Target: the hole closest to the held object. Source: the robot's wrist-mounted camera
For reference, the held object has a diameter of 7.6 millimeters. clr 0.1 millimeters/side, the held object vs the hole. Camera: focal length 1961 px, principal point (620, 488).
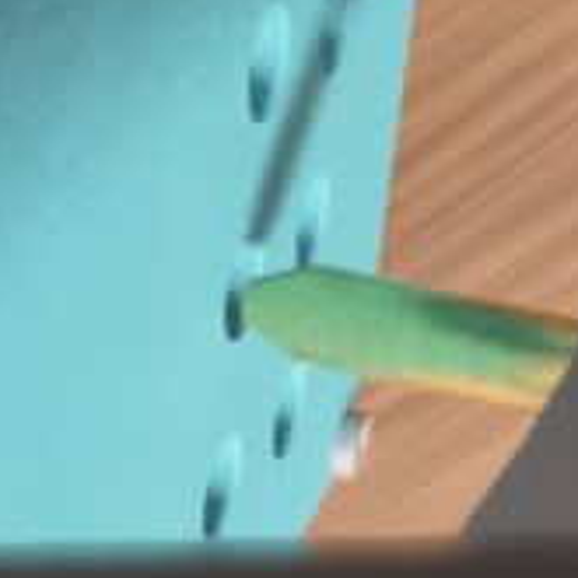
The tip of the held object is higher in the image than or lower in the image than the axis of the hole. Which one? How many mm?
lower, 1.0 mm
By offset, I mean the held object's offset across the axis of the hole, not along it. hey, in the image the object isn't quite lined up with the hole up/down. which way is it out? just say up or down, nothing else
down
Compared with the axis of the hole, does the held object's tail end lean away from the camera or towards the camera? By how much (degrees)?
towards, 1 deg
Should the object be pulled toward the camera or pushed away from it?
pushed
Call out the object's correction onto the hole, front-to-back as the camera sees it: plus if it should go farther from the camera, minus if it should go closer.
+2.5 mm
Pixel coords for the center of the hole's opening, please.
(244, 285)
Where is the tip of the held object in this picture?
(249, 300)
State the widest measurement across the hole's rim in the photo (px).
104 px
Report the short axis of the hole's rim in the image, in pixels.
29 px
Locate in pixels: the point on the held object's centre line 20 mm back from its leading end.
(509, 356)
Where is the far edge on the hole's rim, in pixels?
(258, 289)
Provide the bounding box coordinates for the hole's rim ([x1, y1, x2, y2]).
[226, 235, 262, 336]
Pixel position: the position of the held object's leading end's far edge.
(255, 302)
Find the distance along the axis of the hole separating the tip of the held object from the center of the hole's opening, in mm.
1.3 mm
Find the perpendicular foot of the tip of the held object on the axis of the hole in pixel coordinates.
(261, 289)
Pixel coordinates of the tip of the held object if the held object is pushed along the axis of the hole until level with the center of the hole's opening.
(232, 296)
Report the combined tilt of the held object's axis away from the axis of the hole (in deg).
1 deg
